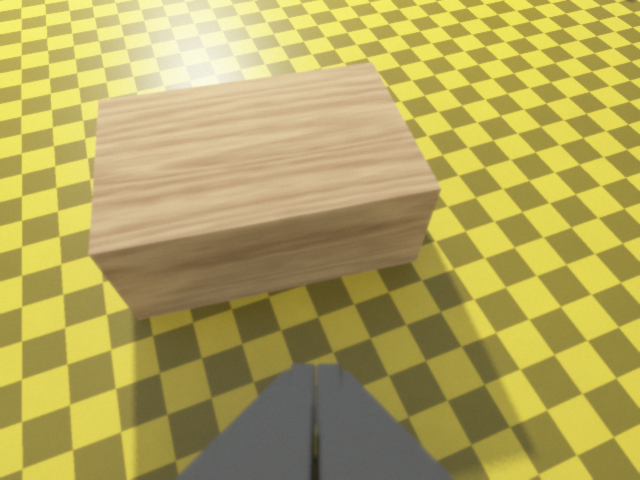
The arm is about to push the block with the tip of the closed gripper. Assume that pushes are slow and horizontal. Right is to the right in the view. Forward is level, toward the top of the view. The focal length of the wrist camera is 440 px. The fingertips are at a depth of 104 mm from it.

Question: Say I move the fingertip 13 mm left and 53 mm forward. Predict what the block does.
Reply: It slides along with almost no turn.

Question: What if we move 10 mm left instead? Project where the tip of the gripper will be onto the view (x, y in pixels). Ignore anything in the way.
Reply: (273, 393)

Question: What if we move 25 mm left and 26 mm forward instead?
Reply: (224, 294)

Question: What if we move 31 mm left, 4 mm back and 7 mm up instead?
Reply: (171, 400)
